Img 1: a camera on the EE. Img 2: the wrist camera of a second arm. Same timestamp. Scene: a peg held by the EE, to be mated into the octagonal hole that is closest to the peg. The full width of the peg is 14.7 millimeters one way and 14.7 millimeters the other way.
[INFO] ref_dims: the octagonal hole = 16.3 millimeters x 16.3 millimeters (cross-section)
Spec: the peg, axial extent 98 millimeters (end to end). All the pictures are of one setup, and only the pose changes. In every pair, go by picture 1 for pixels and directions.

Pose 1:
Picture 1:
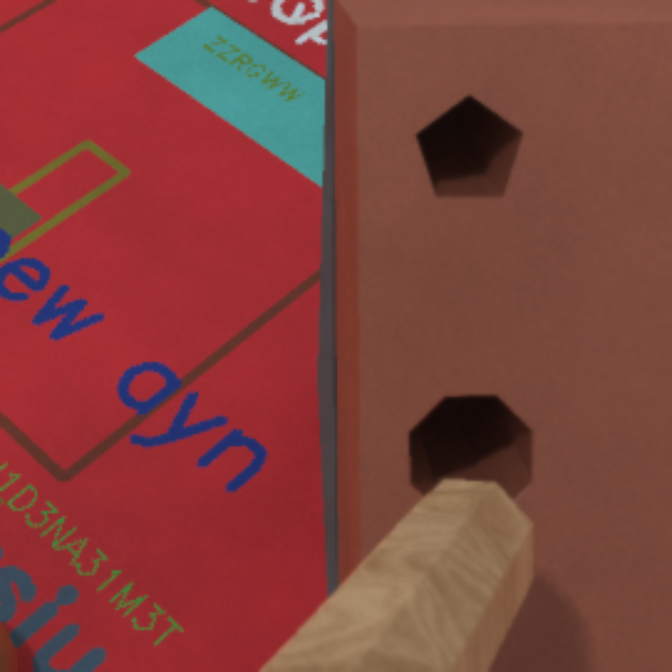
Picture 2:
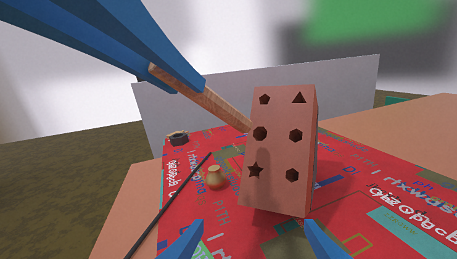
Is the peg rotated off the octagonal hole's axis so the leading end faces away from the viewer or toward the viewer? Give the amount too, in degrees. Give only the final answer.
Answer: Away, 14°
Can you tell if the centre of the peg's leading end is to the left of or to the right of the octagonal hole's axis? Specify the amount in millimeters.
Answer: Left, 4 mm
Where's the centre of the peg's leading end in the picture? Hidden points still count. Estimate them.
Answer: (470, 545)
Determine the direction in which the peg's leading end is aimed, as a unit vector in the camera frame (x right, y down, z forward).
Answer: [0.25, 0.13, 0.96]

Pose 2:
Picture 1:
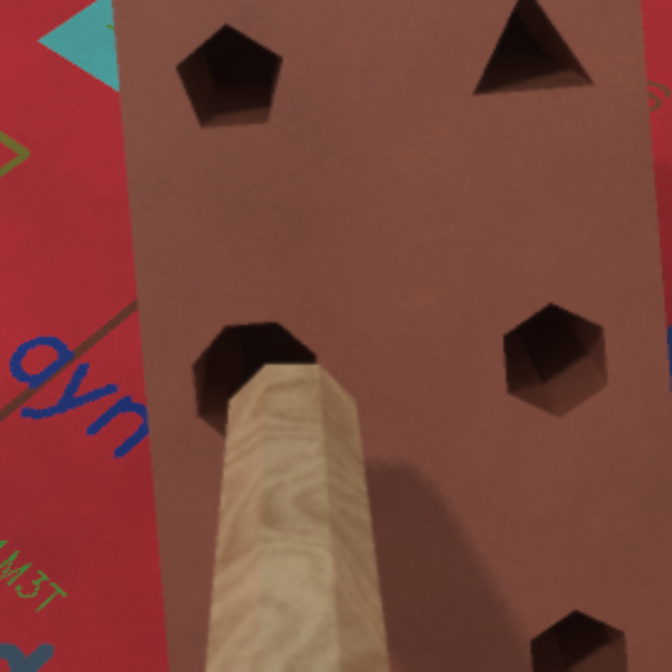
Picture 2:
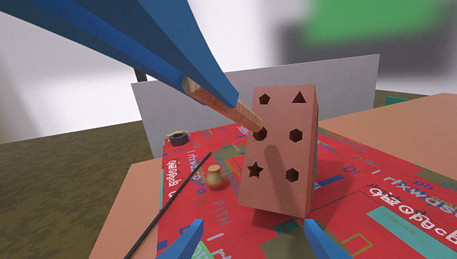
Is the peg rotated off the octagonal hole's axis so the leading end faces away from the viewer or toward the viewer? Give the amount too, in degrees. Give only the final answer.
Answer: Toward, 2°
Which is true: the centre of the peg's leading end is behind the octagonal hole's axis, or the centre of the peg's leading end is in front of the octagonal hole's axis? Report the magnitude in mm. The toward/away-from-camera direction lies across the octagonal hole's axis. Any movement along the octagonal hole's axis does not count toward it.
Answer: In front, 3 mm
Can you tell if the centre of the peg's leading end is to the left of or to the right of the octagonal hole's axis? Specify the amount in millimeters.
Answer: Right, 5 mm
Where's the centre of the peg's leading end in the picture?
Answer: (292, 424)
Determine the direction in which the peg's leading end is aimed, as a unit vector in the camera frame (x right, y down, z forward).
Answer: [-0.01, -0.07, 1.00]

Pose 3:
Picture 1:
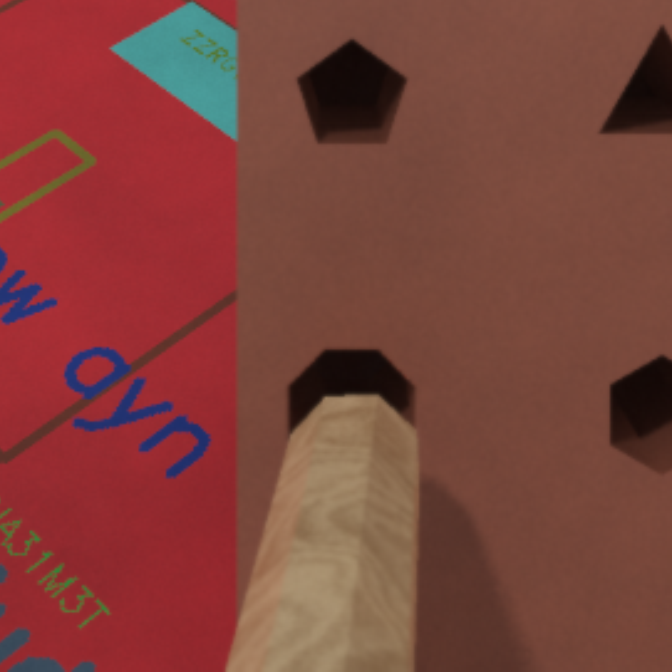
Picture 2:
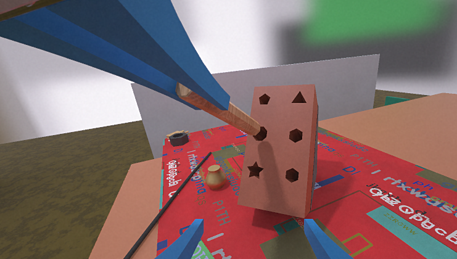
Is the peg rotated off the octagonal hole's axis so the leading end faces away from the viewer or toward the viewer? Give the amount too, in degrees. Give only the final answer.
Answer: 0°
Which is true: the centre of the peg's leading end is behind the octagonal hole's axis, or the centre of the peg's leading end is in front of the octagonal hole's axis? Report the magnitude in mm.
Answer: 0 mm
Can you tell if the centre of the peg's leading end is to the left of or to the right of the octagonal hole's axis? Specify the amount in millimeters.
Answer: 0 mm
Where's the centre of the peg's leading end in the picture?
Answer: (355, 456)
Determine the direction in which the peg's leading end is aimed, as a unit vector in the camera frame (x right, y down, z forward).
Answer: [0.08, -0.01, 1.00]

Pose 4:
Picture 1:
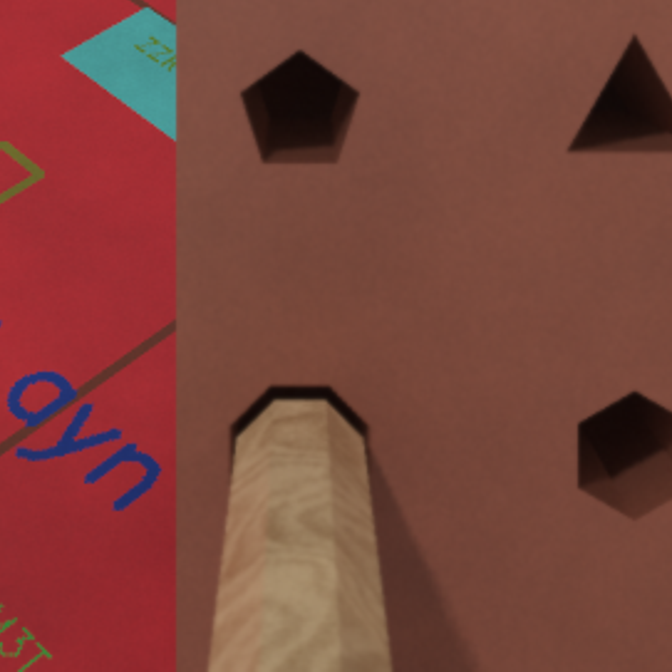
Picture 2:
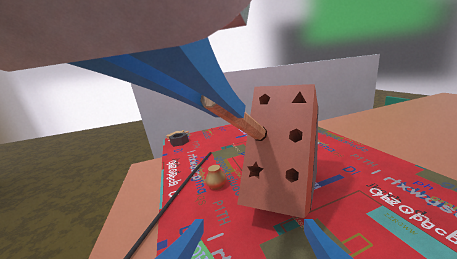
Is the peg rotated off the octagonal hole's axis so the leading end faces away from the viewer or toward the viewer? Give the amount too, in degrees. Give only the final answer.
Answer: 0°
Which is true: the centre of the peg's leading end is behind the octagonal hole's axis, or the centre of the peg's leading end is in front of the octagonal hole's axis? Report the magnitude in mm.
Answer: 0 mm
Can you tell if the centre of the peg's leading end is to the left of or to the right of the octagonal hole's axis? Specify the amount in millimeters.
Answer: 0 mm
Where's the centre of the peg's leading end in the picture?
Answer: (300, 461)
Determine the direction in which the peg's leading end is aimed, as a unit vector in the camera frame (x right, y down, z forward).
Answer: [0.00, 0.00, 1.00]

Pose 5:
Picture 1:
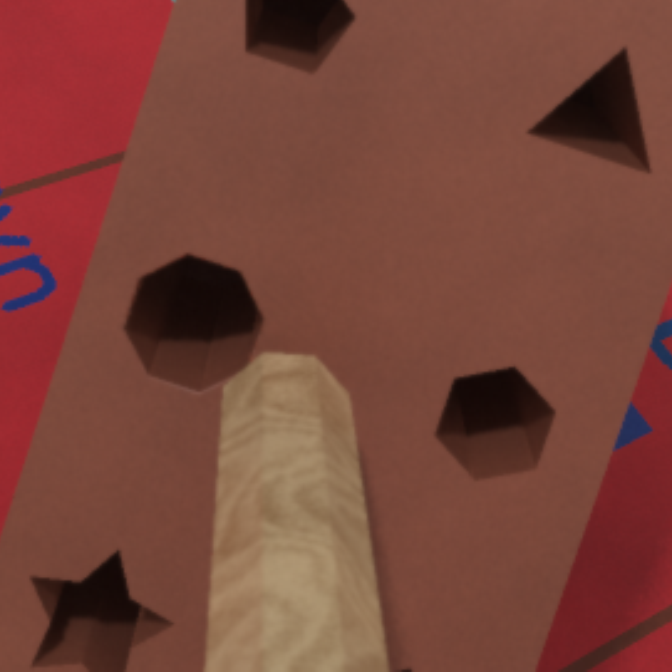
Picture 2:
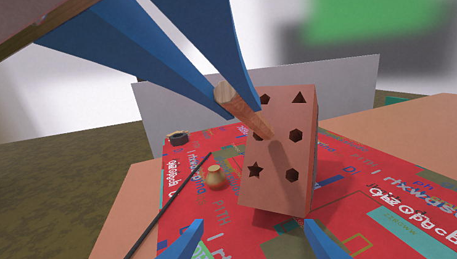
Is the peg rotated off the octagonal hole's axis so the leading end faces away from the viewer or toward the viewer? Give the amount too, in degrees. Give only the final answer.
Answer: 0°
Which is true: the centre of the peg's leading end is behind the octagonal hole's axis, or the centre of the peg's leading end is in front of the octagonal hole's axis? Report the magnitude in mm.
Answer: Behind, 4 mm
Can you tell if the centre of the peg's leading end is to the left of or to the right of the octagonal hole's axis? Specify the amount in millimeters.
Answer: Right, 13 mm
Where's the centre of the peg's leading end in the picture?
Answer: (284, 413)
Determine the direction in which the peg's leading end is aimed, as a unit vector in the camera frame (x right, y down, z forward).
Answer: [-0.02, -0.08, 1.00]

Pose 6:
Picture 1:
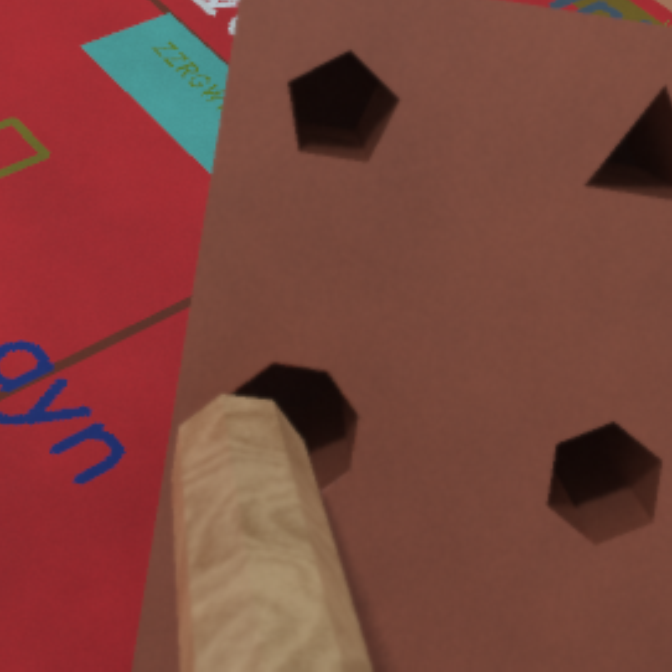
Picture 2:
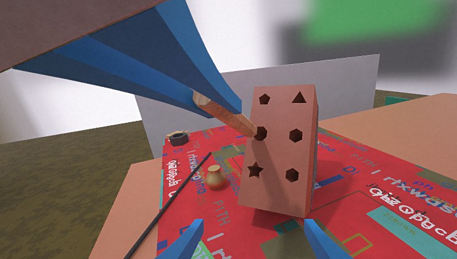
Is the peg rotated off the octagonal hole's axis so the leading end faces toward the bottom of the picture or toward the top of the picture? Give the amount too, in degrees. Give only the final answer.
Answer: Up, 2°
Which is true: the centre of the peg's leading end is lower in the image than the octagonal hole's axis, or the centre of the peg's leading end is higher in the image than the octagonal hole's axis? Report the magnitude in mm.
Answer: 0 mm
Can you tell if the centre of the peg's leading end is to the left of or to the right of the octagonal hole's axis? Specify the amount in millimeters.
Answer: Left, 6 mm
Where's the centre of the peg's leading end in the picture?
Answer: (237, 457)
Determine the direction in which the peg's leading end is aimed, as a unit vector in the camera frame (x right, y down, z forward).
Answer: [-0.09, -0.01, 1.00]
